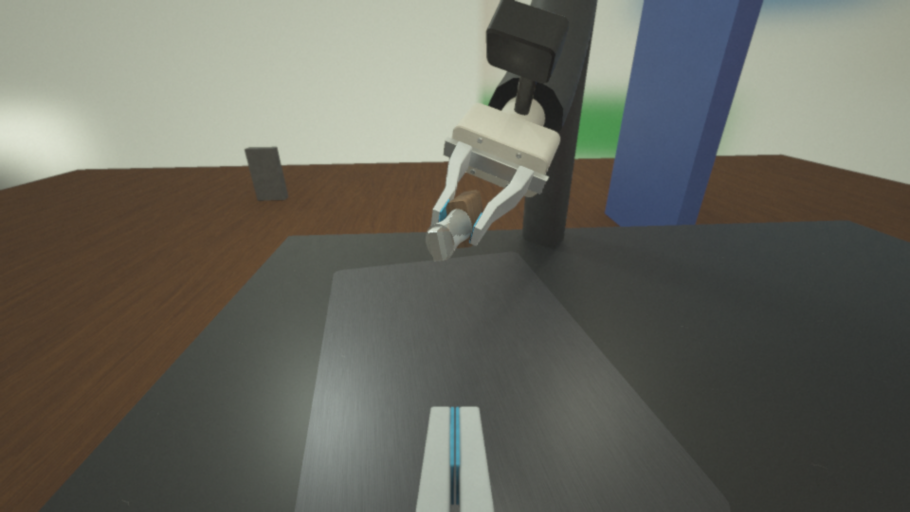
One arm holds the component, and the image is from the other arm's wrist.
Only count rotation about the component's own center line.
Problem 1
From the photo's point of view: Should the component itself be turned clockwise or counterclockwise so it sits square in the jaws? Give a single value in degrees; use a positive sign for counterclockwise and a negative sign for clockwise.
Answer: -30.6
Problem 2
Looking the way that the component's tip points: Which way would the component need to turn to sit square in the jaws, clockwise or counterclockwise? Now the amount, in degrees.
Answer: 30.6° counterclockwise
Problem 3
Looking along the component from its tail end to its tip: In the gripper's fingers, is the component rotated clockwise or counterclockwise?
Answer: Clockwise
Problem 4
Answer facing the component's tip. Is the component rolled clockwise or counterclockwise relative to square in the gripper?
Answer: Counterclockwise
